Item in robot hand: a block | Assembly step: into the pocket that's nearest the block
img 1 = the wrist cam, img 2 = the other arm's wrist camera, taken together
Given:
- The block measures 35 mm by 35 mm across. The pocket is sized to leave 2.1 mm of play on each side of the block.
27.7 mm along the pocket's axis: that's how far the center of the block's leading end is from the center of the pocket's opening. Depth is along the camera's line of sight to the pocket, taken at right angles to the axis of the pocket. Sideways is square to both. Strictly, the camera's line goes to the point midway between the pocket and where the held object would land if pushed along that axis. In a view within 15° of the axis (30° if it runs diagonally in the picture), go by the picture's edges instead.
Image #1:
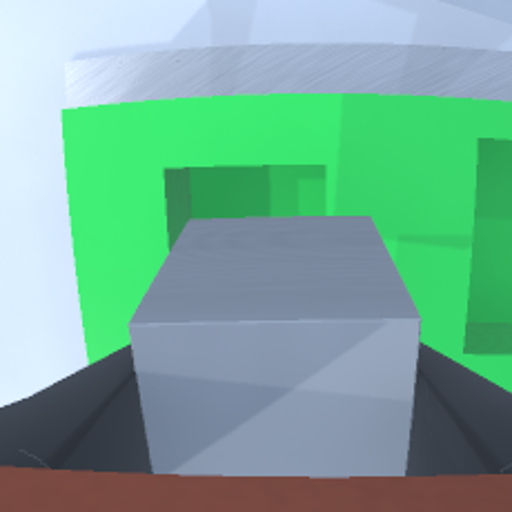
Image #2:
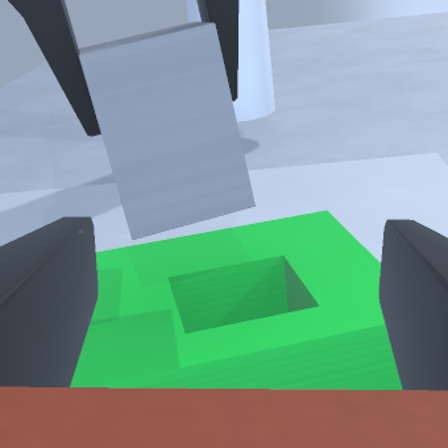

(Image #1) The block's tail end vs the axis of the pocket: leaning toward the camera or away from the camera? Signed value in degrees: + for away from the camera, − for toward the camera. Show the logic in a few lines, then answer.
Leading end at x=281, y=300
30 mm back along its center line: x=279, y=371
If it were straight, that would be at x=261, y=359
The difference has a component of 3.2 px away from the camera
At about 5.77 px/mm, that's 3.2 / 5.77 = 0.6 mm
Its tail end leans asin(0.6 / 30) = 1° that way, so its leading end points toward the camera
Answer: 1
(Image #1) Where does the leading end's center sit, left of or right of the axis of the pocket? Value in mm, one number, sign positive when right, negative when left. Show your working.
Leading end at x=281, y=300, pocket at x=245, y=245
Gap along the axis ≈ 27.7 mm
Pushed straight in, it lands at x=293, y=265
Its miss has a component of 52.6 px right
Scale that way ≈ 4.08 px/mm
Offset = 52.6 / 4.08 = 12.9 mm
Answer: 12.9
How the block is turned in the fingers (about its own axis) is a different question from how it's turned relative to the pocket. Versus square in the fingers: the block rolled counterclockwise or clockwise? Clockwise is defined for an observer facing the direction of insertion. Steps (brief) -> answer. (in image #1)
Across its leading end, its midline runs from x=196, y=302 to x=367, y=299
Square in the fingers, that would run from x=195, y=300 to x=367, y=301
So it's rolled about 2° counterclockwise
Answer: Counterclockwise
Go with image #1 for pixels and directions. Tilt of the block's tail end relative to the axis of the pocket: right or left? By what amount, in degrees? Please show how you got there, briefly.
Leading end at x=281, y=300
30 mm back along its center line: x=279, y=371
If it were straight, that would be at x=261, y=359
The difference has a component of 22.3 px right
At about 6.32 px/mm, that's 22.3 / 6.32 = 3.5 mm
Its tail end leans asin(3.5 / 30) = 7° that way, so its leading end points left
Answer: Right, 7°
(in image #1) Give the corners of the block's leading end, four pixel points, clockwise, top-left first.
x=189, y=219, x=370, y=215, x=364, y=374, x=202, y=377
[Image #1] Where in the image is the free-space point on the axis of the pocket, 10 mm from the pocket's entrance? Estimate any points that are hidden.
x=238, y=254
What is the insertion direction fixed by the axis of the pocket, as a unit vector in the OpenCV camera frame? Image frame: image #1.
[0.10, -0.40, 0.91]
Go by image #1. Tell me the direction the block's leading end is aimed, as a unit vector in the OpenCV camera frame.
[0.00, -0.47, 0.88]
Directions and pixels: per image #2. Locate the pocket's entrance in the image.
x=238, y=290
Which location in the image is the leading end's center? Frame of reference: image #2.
x=185, y=207
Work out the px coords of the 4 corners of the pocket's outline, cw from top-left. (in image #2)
x=167, y=277, x=283, y=255, x=319, y=306, x=185, y=333
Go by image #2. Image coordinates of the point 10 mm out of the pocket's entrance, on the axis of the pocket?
x=235, y=261
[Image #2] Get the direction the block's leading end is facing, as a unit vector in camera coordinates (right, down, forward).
[0.21, 0.92, 0.34]
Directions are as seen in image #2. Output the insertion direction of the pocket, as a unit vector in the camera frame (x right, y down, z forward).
[0.10, 0.91, 0.40]
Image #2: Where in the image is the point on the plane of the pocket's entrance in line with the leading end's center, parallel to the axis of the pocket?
x=198, y=291
